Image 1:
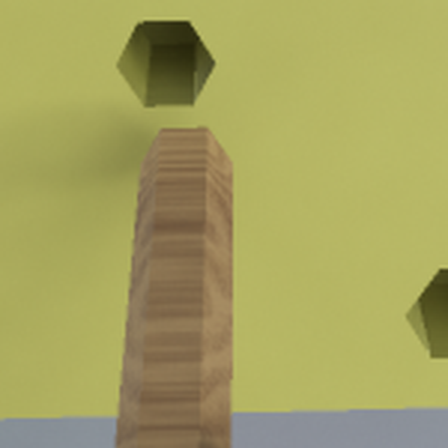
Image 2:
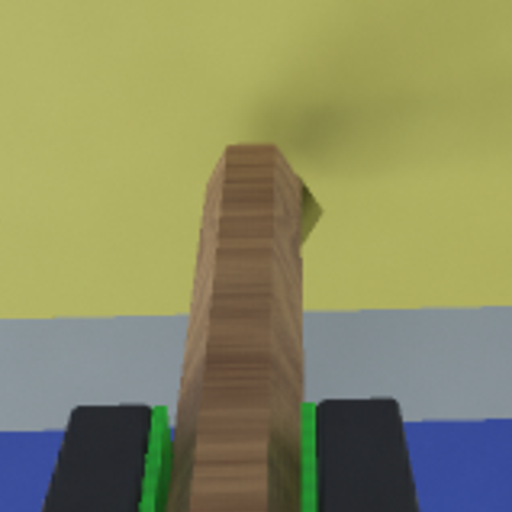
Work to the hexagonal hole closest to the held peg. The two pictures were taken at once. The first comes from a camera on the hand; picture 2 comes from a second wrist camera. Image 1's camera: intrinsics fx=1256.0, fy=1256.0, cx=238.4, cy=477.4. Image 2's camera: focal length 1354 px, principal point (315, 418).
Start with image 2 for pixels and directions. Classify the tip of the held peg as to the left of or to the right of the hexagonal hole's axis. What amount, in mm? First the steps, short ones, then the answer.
Tip at (253, 182), hexagonal hole at (276, 212)
Gap along the axis ≈ 10.4 mm
Pushed straight in, it lands at (255, 149)
Its miss has a component of 23.5 px left
Scale that way ≈ 6.17 px/mm
Offset = 23.5 / 6.17 = 3.8 mm
So: Left, 3.8 mm

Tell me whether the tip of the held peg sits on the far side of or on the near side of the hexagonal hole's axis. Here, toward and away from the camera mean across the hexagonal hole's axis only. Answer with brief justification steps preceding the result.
Image 2: tip at (253, 182), hexagonal hole at (276, 212)
Image 1: tip at (186, 163), hexagonal hole at (166, 64)
Let g be the gap along the axis, d the offset away from image 2's camera, and s the offset to the right in image 2
s ≈ -3.8 mm
In image 2 it looks -4.5 mm out along the axis: 0.52 g + 0.85 d + 0.01 s = -4.5
In image 1 it looks 14.3 mm out along the axis: 0.37 g - 0.93 d + 0.06 s = 14.3
Solving: g = 10.3 mm, d = -11.5 mm
So: Near side

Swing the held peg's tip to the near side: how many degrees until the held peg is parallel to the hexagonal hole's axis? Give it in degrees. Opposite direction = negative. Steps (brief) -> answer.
If it were straight, the held peg would be seen about 30° from end-on
It's seen about 23° from end-on
Its tail end leans 30 - 23 = 7° to the near side, so its tip points to the far side
So: 7

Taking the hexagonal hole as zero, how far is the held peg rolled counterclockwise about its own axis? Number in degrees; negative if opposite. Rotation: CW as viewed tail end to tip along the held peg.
0

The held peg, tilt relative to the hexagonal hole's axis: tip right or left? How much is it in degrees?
0°

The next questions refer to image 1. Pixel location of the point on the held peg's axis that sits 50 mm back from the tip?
(176, 379)

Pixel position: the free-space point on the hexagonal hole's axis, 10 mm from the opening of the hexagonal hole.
(163, 90)

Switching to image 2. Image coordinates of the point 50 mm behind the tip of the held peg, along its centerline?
(244, 343)

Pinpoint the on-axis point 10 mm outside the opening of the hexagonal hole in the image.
(275, 245)

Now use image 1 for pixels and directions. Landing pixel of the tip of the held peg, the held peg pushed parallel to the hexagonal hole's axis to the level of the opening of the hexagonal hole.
(188, 134)

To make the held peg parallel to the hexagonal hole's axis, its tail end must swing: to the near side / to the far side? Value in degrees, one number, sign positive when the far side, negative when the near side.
-7

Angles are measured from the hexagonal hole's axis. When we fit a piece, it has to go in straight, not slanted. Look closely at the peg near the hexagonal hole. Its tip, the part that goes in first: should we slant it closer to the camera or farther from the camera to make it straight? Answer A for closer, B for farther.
B
